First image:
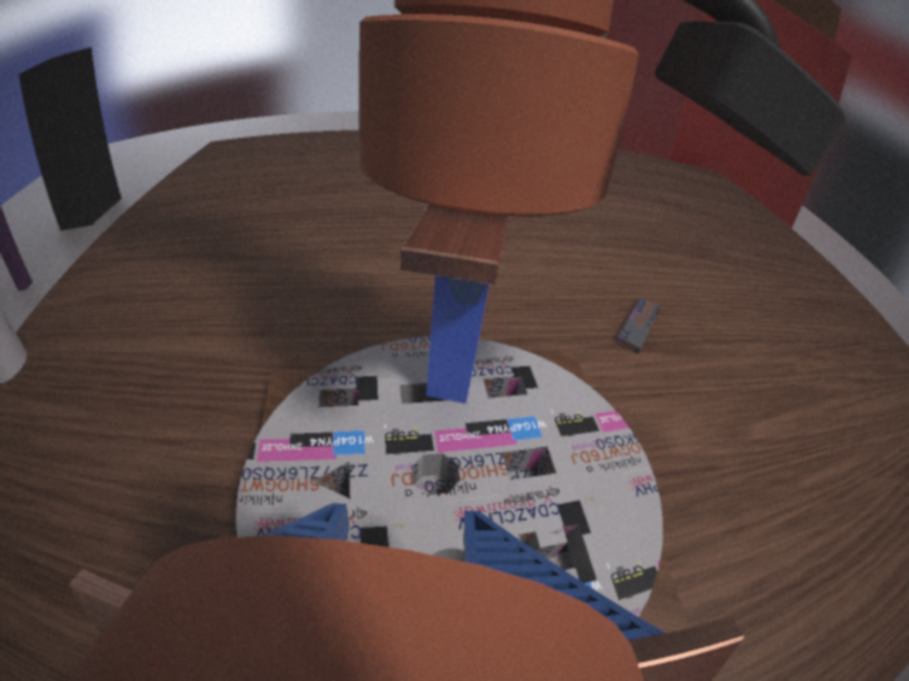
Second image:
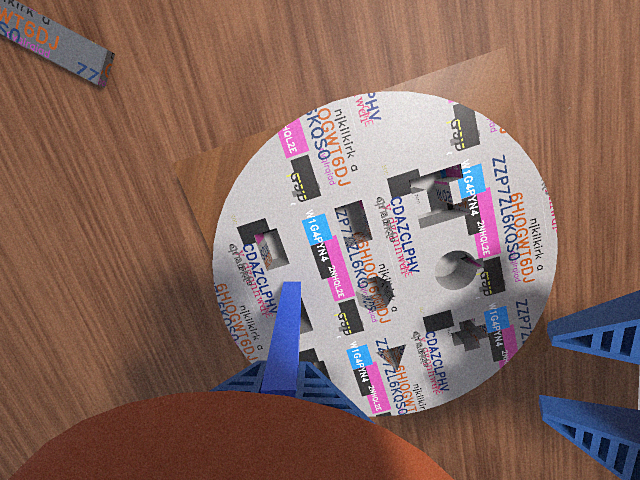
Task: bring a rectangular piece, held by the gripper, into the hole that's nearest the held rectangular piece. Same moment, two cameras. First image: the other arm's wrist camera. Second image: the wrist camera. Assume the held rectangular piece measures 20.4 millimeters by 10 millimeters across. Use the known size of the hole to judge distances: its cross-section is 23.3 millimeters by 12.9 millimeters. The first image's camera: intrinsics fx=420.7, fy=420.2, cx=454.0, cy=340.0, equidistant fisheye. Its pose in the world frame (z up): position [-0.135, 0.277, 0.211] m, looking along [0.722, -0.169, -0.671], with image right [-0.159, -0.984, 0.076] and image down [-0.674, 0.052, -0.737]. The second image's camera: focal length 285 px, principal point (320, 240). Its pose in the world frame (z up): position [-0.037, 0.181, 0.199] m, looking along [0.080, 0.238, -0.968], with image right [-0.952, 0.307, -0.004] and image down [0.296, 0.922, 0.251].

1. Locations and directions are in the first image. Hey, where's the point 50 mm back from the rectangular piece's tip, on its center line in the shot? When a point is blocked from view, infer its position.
(457, 320)

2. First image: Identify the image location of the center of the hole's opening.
(423, 392)

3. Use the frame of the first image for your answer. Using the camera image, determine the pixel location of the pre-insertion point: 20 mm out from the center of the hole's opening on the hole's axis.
(424, 365)

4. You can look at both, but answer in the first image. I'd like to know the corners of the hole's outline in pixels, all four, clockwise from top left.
(399, 384), (444, 381), (447, 400), (401, 403)

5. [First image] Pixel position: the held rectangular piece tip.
(448, 392)

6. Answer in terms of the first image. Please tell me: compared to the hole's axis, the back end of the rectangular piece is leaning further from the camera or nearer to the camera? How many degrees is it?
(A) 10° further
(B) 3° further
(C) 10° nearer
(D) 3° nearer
D

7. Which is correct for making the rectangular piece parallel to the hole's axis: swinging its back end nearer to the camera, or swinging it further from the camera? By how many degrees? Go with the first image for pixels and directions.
further, 3°

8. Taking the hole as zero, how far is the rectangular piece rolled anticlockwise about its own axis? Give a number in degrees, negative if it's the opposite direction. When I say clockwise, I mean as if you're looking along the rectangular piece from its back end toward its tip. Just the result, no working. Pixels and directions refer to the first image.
-20

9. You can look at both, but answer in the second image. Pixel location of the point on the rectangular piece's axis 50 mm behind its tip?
(286, 350)

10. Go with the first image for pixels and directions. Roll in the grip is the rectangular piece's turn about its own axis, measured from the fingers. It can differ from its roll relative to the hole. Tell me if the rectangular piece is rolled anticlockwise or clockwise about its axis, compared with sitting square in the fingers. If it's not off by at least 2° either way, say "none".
none

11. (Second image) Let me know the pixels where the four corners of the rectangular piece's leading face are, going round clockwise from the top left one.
(283, 281), (301, 281), (300, 314), (283, 314)

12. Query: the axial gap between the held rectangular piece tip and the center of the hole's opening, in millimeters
1 mm

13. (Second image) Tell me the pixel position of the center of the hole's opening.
(297, 316)

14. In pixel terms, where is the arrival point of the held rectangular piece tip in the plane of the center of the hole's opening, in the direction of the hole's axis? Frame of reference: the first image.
(447, 393)

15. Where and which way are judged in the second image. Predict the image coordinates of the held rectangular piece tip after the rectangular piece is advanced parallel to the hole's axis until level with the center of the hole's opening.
(292, 297)

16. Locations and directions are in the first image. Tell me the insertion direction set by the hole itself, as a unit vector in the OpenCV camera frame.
[-0.08, 0.74, 0.67]

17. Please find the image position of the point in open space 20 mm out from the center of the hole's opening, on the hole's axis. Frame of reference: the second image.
(294, 336)

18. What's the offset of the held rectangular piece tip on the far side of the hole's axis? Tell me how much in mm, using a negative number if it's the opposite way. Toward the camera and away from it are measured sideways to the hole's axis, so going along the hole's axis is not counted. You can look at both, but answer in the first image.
1

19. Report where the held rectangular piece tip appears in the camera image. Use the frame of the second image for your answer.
(292, 298)

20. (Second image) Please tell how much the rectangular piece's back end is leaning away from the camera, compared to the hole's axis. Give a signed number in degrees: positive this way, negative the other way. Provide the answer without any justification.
-2
